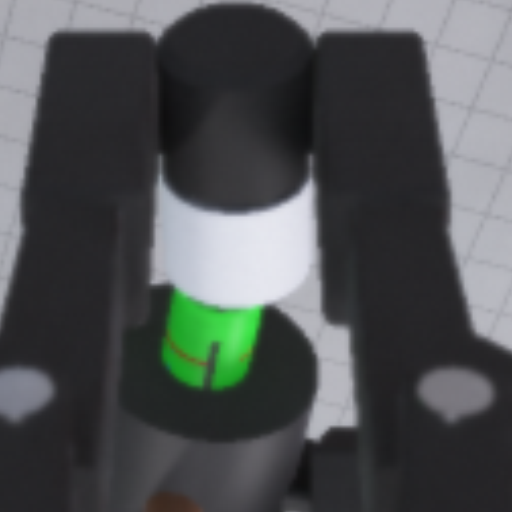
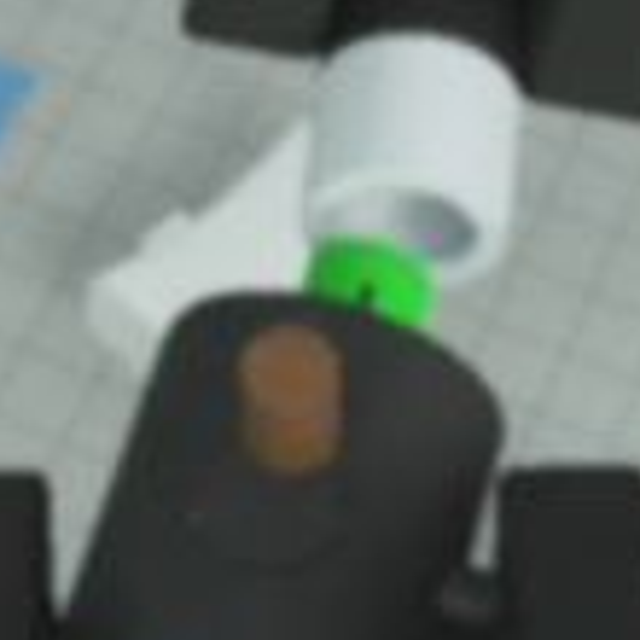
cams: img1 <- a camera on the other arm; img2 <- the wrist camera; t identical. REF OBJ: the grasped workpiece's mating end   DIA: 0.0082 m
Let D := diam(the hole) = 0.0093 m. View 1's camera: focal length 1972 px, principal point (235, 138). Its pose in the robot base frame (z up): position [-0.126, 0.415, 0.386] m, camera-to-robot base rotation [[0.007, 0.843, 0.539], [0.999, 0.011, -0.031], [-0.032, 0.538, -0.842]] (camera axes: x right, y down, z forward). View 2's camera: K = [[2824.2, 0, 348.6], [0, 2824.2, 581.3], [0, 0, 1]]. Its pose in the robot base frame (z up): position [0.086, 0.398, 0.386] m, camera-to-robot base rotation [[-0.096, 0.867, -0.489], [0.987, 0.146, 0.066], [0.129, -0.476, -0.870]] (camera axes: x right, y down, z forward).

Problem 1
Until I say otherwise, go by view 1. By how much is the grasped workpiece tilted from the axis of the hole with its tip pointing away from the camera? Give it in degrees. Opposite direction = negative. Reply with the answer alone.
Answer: -1
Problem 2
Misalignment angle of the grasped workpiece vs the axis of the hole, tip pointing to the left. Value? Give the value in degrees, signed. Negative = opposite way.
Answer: -10
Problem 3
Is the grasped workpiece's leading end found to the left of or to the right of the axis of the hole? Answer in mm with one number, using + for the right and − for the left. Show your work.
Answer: Tip at (220, 284), hole at (237, 259)
Gap along the axis ≈ 3.2 mm
Pushed straight in, it lands at (220, 257)
Its miss has a component of 17.0 px to the left
Scale that way ≈ 11.03 px/mm
Offset = 17.0 / 11.03 = 1.5 mm
Answer: -1.5
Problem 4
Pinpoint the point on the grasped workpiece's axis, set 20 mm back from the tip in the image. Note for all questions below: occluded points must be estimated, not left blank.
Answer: (188, 438)
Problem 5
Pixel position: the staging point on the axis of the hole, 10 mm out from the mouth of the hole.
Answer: (238, 343)
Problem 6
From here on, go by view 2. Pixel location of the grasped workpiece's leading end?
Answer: (372, 272)
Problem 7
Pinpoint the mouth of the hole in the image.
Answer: (402, 231)
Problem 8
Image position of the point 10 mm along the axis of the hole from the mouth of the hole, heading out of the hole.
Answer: (386, 366)
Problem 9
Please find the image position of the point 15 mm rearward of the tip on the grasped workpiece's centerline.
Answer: (306, 472)
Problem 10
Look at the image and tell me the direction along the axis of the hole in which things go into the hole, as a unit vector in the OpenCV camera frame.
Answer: [0.10, -0.89, 0.45]
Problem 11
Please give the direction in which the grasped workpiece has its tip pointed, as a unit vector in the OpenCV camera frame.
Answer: [0.27, -0.86, 0.44]
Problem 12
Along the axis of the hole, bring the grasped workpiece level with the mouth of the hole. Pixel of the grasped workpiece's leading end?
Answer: (377, 229)
